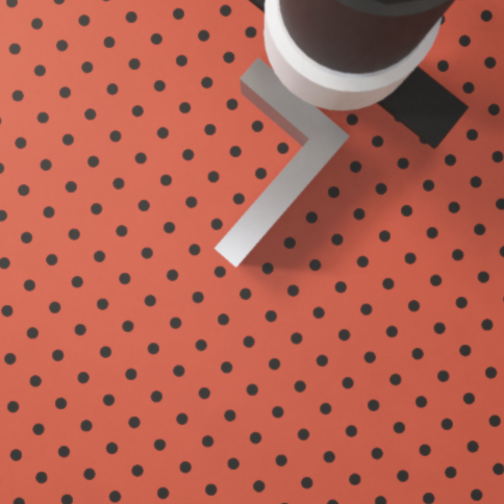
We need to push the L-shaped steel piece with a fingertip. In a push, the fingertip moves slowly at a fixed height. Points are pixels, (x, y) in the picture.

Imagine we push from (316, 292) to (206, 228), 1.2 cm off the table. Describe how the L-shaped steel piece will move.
It slides, and turns clockwise by about 25° (seen from above).
